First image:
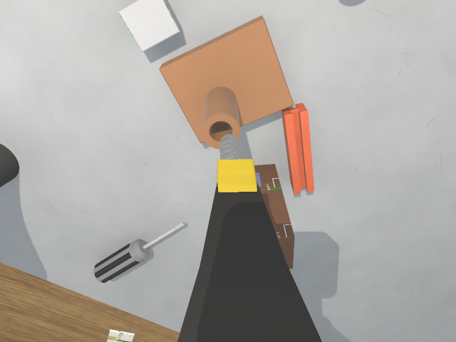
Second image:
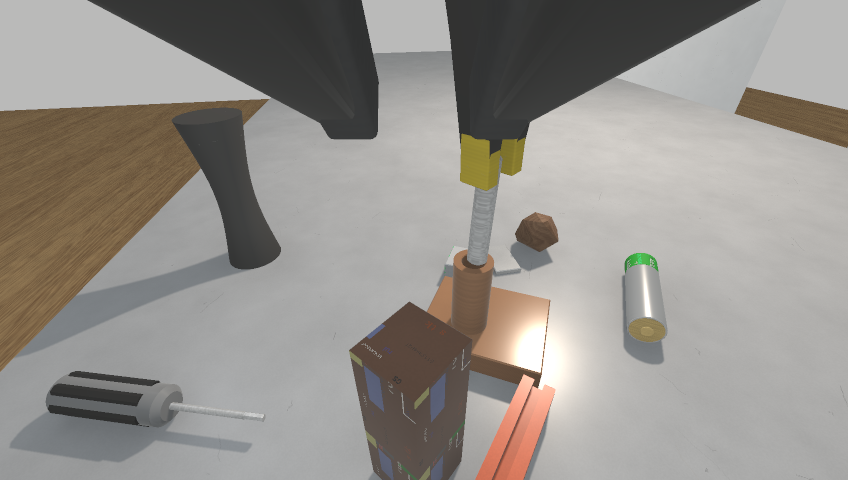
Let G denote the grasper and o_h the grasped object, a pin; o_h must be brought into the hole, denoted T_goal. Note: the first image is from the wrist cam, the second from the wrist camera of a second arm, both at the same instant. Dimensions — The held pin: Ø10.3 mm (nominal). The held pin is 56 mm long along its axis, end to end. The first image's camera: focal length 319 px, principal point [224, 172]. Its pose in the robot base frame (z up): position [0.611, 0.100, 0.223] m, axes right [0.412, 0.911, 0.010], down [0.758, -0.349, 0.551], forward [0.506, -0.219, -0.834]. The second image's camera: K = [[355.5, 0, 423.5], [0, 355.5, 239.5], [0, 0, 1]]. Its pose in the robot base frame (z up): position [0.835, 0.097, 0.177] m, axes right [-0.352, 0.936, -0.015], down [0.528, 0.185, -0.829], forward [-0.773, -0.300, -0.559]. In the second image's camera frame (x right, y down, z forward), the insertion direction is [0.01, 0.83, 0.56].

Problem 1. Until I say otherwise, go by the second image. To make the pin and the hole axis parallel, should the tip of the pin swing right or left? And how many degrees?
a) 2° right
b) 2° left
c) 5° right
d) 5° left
a
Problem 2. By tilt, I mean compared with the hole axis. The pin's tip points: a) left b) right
a
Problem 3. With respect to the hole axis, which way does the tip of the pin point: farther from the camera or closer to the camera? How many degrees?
Closer, 3°
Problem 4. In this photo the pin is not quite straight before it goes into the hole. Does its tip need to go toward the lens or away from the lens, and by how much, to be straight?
Away from the lens, 3°
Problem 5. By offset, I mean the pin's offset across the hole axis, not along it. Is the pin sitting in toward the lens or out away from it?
in
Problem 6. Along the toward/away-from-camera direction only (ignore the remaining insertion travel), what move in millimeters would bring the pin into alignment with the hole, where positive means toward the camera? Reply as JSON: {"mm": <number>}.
{"mm": -5.6}
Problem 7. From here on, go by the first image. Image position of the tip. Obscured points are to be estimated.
[229, 141]
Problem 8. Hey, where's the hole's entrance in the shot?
[221, 132]
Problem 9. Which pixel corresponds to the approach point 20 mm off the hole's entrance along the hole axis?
[221, 149]
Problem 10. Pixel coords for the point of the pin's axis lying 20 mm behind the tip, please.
[230, 158]
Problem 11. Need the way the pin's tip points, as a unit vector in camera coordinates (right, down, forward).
[-0.01, -0.49, 0.87]
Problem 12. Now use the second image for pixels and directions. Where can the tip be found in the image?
[476, 260]
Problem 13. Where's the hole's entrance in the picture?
[473, 260]
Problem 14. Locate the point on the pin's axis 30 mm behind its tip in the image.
[483, 208]
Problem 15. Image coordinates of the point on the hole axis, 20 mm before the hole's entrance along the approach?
[476, 229]
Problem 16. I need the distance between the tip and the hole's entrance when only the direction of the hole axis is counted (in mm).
4.5 mm
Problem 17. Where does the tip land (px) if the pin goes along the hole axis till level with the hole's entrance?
[476, 267]
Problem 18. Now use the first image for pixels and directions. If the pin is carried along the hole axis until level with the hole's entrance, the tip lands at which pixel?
[229, 138]
